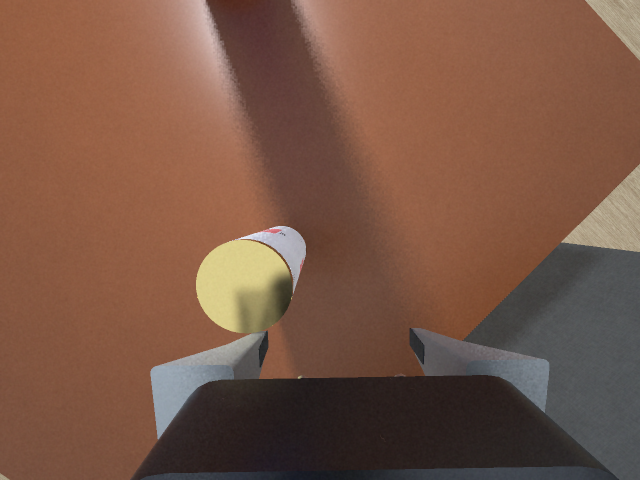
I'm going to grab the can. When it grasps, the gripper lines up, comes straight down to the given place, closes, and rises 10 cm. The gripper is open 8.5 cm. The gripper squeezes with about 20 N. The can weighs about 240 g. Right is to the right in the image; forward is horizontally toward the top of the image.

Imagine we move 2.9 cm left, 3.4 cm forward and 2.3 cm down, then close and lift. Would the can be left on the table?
Yes

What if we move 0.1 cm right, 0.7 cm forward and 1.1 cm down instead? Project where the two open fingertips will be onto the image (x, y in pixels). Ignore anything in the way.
[273, 318] and [404, 316]

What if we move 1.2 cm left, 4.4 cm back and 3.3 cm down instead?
[263, 369] and [374, 367]

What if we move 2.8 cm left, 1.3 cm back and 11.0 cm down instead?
[265, 295] and [344, 293]

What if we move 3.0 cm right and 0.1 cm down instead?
[317, 337] and [457, 335]
